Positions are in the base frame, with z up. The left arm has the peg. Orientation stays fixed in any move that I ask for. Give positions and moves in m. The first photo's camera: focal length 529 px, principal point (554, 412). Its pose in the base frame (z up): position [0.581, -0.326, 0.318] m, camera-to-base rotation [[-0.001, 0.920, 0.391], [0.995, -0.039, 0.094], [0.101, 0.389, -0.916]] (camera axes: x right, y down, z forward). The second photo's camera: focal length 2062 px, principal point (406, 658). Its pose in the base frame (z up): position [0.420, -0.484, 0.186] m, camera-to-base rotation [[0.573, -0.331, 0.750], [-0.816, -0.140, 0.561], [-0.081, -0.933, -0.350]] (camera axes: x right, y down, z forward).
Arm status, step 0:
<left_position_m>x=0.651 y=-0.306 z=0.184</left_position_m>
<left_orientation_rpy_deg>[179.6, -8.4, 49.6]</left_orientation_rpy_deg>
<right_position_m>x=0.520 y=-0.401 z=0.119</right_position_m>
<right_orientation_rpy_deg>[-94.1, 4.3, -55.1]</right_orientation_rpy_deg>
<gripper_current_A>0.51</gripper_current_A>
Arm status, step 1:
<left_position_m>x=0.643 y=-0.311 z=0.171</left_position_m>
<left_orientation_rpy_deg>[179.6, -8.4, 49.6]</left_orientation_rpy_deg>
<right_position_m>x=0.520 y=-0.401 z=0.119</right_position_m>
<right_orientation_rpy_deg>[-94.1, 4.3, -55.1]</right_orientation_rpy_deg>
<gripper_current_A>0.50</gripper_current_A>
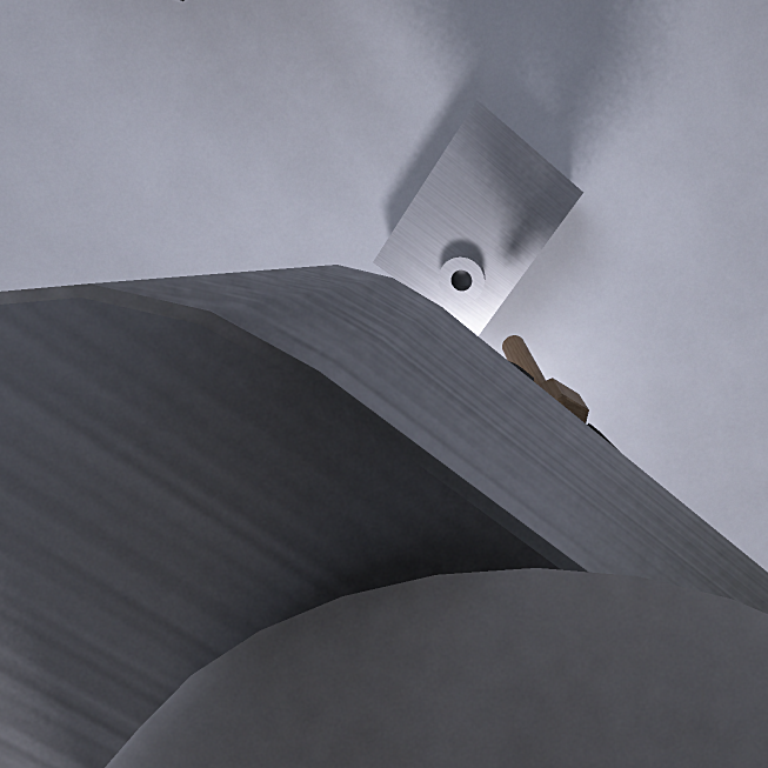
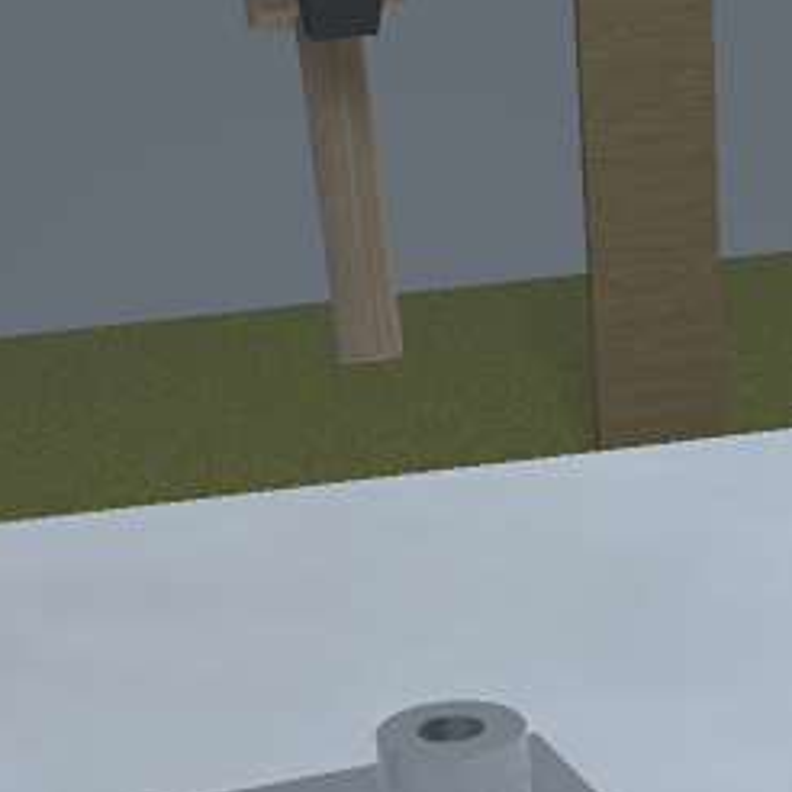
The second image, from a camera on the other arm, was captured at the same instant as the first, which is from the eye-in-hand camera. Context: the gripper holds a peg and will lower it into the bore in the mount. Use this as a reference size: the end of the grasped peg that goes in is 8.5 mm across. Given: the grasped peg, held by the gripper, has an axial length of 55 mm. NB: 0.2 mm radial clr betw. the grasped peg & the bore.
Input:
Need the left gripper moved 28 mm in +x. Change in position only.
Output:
x=0.028 y=0.000 z=0.000
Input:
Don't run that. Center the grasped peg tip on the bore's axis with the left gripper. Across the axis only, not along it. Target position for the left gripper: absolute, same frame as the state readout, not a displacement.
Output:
x=0.626 y=-0.331 z=0.171
